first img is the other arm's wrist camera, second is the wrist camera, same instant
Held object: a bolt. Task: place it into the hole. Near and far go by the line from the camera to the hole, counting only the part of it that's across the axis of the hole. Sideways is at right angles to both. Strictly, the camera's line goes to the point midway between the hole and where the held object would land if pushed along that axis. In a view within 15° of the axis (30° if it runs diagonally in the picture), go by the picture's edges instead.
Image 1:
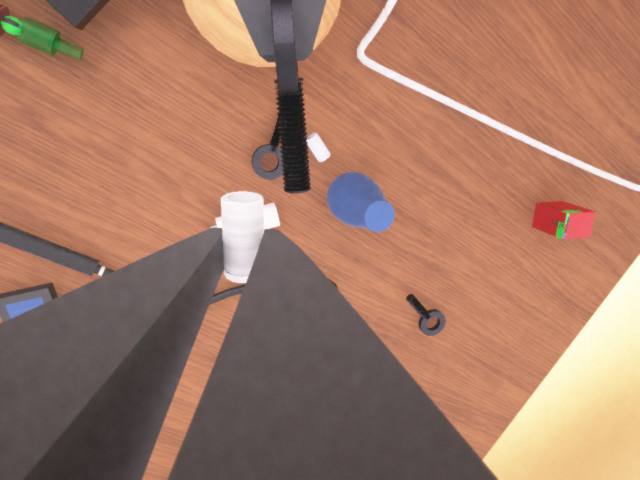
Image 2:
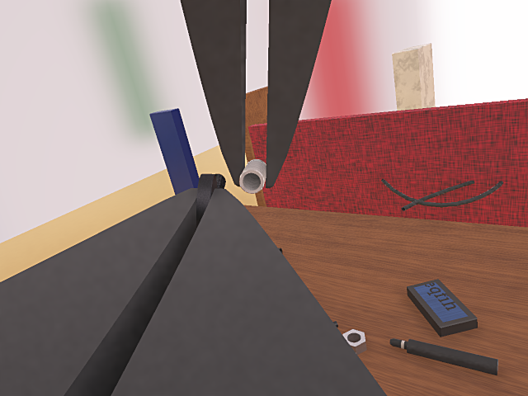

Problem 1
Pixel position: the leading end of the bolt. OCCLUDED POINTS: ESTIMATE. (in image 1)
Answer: [297, 189]
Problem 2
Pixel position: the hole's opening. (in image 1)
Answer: [242, 197]
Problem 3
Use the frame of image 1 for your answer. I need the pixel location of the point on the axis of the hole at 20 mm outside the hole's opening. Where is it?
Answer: [240, 126]
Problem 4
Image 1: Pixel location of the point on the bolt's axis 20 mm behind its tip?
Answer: [291, 118]
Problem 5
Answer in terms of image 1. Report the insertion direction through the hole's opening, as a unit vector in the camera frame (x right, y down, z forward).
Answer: [-0.04, 0.92, 0.38]
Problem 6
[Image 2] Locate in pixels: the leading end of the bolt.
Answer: [217, 181]
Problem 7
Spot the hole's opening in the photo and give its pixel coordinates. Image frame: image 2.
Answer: [251, 181]
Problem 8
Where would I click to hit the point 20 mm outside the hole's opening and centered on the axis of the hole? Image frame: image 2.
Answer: [246, 193]
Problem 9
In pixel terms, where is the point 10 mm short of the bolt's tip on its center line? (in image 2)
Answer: [215, 187]
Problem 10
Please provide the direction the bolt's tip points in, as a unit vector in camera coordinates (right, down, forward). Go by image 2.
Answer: [-0.02, -0.30, 0.95]
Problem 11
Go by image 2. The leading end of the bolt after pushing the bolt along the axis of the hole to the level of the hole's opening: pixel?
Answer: [218, 179]
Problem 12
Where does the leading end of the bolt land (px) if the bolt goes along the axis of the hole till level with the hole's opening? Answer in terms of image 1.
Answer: [297, 199]
